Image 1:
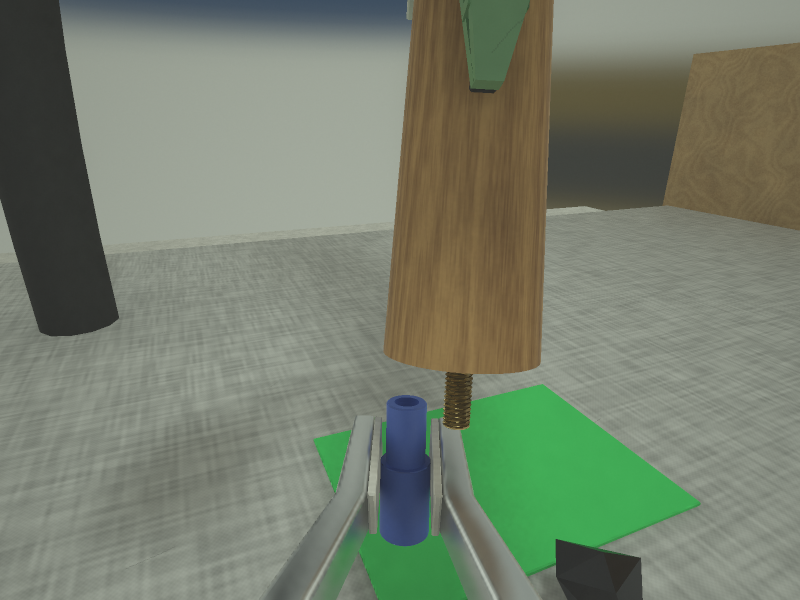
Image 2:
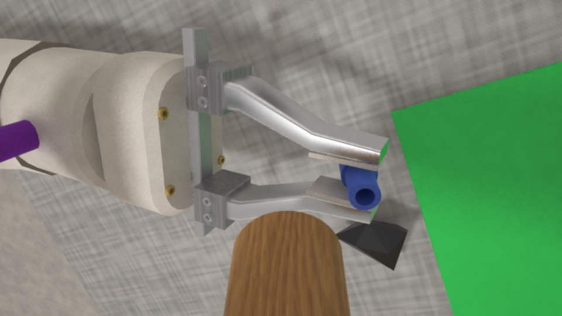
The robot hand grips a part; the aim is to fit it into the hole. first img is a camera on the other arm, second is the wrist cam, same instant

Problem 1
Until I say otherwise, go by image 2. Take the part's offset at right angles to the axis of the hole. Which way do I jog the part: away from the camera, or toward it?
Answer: toward

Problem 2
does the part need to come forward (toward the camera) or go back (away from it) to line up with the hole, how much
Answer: forward, 7.2 mm

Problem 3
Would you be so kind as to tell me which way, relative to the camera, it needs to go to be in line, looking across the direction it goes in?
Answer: Toward the camera

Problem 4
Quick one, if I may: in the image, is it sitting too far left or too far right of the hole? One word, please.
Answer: left

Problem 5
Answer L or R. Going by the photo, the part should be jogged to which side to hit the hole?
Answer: R

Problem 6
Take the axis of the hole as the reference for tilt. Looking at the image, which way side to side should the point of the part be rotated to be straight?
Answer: Right

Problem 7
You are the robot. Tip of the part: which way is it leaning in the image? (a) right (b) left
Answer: b

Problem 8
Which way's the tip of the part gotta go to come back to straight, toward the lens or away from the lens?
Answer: Away

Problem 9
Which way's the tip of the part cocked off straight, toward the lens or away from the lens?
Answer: Toward
